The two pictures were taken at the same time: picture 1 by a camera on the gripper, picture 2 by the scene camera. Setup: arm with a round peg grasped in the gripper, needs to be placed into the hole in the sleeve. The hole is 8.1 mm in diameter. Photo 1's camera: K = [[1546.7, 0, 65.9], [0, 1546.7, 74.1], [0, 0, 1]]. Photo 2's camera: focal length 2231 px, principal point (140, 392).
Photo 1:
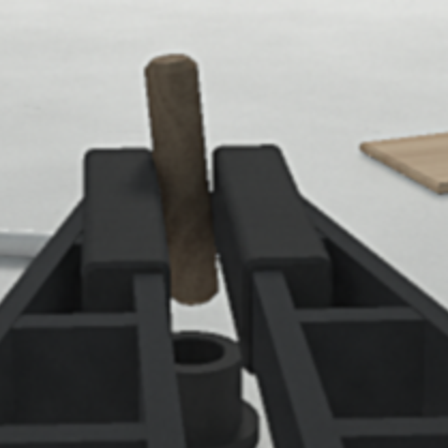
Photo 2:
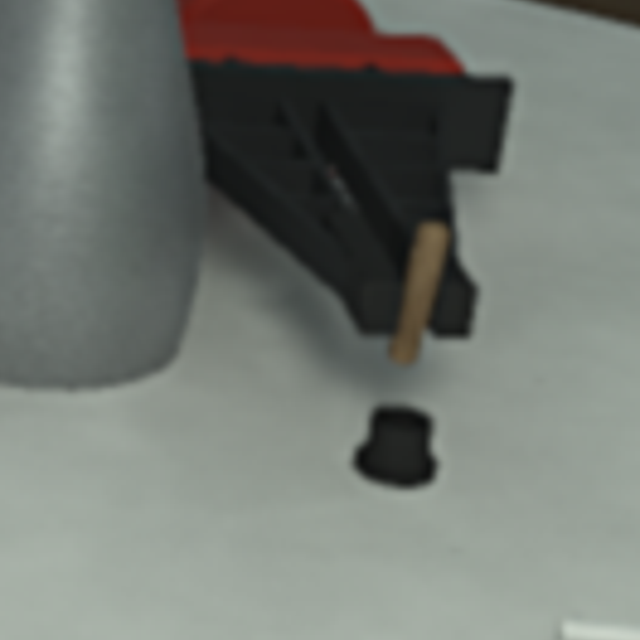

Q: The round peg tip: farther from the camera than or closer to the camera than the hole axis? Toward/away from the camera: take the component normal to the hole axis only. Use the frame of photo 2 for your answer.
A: Farther

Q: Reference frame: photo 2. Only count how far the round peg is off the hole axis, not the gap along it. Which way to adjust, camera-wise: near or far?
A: Near.

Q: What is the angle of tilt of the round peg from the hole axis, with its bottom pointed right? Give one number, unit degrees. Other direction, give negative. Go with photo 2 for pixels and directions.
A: -5

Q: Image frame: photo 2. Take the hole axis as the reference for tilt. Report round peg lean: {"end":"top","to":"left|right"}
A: {"end":"top","to":"right"}
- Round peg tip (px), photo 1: (194, 298)
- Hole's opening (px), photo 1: (190, 350)
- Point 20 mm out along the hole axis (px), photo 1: (189, 192)
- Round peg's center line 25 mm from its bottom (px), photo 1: (173, 89)
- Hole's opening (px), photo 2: (402, 418)
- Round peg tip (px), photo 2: (401, 360)
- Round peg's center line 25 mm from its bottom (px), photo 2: (431, 243)
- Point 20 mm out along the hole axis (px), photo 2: (418, 325)
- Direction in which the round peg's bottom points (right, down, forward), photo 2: [-0.18, 0.89, 0.41]
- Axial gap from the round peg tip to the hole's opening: 0.93 cm
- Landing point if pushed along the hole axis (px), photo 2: (394, 403)
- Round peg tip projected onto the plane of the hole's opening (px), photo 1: (195, 374)
